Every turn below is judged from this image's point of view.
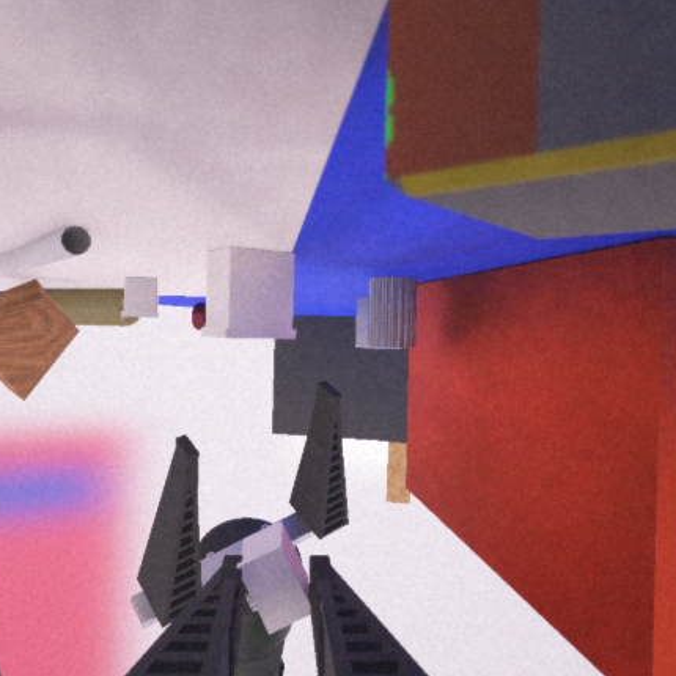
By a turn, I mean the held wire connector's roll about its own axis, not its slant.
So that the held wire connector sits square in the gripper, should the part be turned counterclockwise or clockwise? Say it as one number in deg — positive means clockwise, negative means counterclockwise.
26
